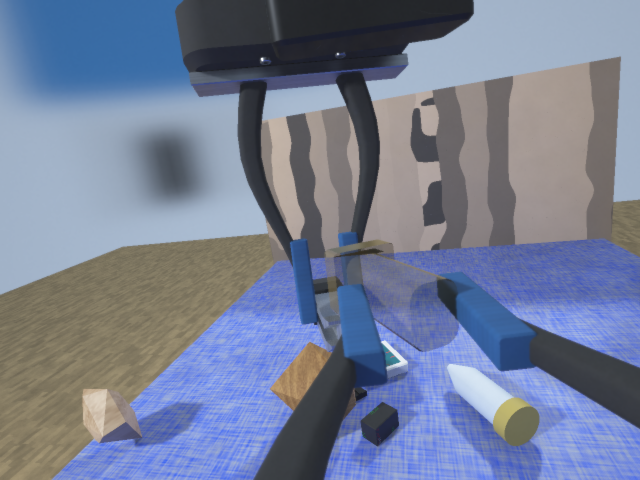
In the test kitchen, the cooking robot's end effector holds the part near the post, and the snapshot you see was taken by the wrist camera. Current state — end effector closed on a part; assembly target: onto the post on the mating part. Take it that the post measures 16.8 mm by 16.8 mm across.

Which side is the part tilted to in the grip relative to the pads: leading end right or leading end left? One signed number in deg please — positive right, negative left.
-22
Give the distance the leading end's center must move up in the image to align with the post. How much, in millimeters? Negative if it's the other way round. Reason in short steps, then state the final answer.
Leading end at (355, 274), post at (344, 333)
Gap along the axis ≈ 15.0 mm
Pushed straight on, it lands at (347, 266)
Its miss has a component of 66.4 px up in the image
Scale that way ≈ 2.18 px/mm
Offset = 66.4 / 2.18 = 30.5 mm
So: -30.5
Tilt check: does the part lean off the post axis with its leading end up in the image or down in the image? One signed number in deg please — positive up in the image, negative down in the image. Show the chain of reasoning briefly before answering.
Leading end at (355, 274)
30 mm back along its center line: (398, 296)
If it were straight, that would be at (378, 295)
The difference has a component of 2.1 px down in the image
At about 3.04 px/mm, that's 2.1 / 3.04 = 0.7 mm
Its rear end leans asin(0.7 / 30) = 1° that way, so its leading end points up in the image
So: 1
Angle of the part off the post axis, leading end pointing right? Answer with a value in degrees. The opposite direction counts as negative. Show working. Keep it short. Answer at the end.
Leading end at (355, 274)
30 mm back along its center line: (398, 296)
If it were straight, that would be at (378, 295)
The difference has a component of 20.4 px right
At about 3.02 px/mm, that's 20.4 / 3.02 = 6.8 mm
Its rear end leans asin(6.8 / 30) = 13° that way, so its leading end points left
So: -13
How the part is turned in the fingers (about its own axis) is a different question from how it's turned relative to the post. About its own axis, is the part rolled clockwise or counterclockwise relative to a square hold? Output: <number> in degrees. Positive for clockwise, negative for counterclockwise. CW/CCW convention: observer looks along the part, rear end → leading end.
1
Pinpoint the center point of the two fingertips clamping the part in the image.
(400, 290)
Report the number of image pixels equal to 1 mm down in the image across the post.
2.1
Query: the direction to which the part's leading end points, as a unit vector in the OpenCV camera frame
[-0.36, -0.14, 0.92]
